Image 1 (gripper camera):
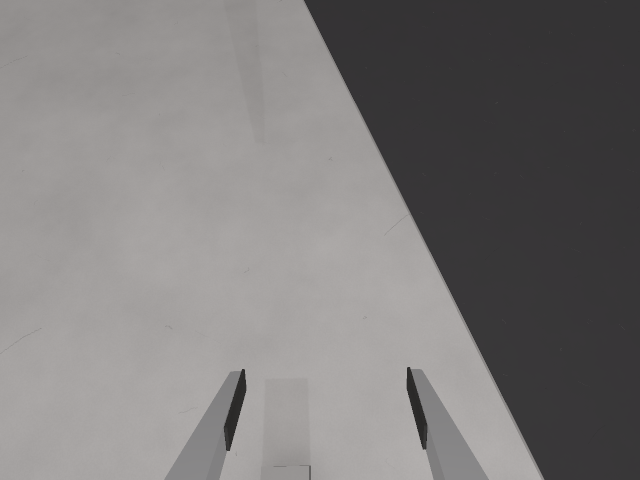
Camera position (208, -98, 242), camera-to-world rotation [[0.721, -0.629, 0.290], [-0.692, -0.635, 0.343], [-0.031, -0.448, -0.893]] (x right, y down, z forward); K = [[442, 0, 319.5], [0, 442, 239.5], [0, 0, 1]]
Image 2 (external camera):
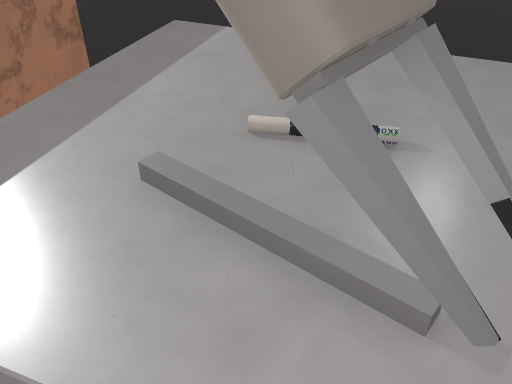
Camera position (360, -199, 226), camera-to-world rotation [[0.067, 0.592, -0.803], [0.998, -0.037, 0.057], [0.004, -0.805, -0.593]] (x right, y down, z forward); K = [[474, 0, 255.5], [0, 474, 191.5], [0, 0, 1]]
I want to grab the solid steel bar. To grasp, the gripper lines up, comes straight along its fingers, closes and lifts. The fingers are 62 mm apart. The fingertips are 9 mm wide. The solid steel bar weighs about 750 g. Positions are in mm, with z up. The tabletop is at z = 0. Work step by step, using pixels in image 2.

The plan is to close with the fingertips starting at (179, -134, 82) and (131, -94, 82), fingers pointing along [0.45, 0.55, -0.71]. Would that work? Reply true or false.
Open fingertips: (362, 205) and (408, 152)
Their height above the table: 82 mm
Way in: clear.
Between the pads: nothing. They close 85 mm to the side of it.
Answer: false
